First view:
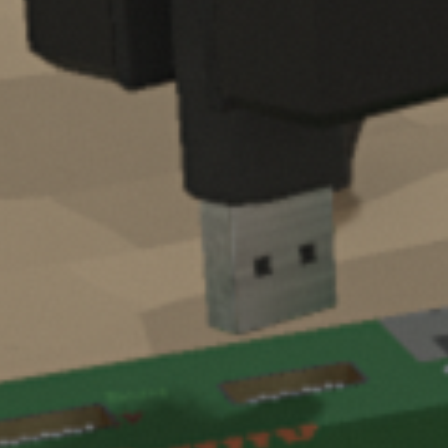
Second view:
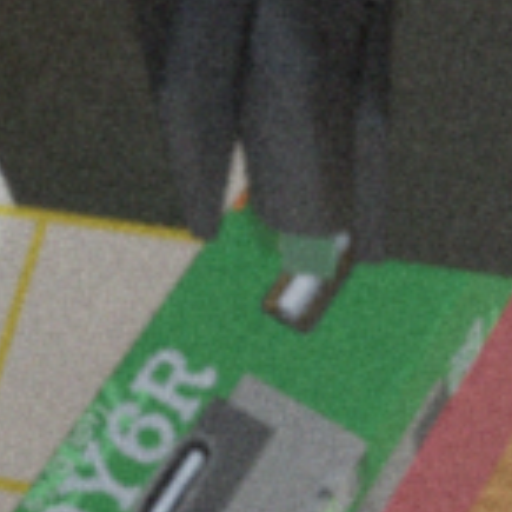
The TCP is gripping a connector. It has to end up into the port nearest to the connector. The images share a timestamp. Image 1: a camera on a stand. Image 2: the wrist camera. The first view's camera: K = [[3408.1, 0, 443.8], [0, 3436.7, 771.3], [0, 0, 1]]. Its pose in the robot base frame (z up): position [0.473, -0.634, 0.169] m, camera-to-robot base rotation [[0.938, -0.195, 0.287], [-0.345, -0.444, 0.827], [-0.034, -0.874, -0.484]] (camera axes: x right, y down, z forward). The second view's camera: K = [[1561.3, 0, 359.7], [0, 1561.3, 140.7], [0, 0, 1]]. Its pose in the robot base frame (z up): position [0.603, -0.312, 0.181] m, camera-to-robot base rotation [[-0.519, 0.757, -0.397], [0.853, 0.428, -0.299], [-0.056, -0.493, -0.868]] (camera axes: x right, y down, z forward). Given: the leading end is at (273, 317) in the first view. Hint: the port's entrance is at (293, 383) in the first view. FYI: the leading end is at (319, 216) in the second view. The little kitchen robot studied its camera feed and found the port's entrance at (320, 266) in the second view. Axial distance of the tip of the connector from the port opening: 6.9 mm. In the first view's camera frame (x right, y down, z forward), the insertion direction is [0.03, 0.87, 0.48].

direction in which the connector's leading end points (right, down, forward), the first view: [0.04, 0.91, 0.41]
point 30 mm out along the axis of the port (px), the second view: (289, 99)
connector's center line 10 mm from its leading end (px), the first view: (266, 208)

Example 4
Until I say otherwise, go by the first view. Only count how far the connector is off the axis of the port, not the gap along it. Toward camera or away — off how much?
1.0 mm toward the camera.
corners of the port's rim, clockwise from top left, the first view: (220, 384), (348, 362), (366, 381), (236, 404)
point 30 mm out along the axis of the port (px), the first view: (274, 63)
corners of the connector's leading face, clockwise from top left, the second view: (305, 153), (354, 160), (333, 281), (283, 274)
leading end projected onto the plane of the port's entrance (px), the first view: (277, 388)

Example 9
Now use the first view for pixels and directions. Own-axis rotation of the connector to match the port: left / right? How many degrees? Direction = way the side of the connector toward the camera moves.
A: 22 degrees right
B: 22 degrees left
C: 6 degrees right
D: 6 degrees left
B

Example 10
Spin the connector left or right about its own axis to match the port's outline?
left
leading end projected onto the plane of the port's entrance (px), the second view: (325, 249)

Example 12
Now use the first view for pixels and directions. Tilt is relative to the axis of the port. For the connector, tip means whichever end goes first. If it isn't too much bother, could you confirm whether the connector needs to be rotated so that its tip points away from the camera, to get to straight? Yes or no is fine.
Yes

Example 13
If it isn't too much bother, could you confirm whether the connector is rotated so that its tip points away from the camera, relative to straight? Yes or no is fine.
No
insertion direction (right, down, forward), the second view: [0.06, 0.49, 0.87]
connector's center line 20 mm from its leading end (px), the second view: (314, 115)

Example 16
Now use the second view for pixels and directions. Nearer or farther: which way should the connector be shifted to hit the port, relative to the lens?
Nearer

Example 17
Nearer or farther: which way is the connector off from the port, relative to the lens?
Farther
